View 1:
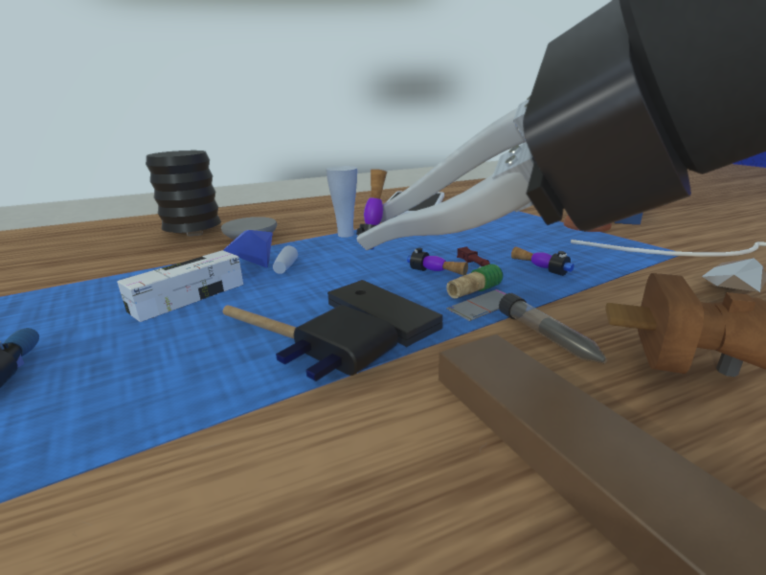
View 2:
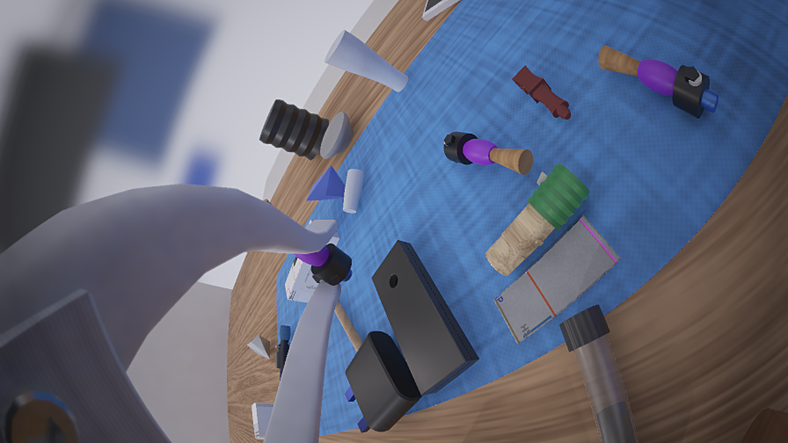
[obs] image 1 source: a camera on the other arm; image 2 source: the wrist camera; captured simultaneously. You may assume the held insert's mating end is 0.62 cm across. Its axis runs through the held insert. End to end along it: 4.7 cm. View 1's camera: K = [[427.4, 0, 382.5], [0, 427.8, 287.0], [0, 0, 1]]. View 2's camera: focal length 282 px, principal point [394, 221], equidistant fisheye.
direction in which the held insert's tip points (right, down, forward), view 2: [0.61, 0.59, 0.53]

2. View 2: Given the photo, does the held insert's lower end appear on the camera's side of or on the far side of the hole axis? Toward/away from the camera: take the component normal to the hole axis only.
camera's side
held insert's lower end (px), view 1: [368, 249]
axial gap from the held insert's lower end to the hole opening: 30 mm
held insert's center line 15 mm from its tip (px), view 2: [321, 257]
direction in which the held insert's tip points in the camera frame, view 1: [-0.13, 0.99, 0.07]
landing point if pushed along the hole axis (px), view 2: [401, 284]
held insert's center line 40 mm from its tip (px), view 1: [377, 182]
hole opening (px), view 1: [360, 292]
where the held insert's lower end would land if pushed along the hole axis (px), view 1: [370, 293]
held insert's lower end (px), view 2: [347, 275]
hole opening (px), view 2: [393, 281]

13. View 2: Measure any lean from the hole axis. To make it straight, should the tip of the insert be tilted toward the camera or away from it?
The tip should be tilted 6.9° toward the camera.

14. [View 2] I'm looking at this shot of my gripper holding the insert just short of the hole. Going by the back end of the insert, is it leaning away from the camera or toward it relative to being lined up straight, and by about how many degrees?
Toward the camera, 6.9°
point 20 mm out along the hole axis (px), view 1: [359, 263]
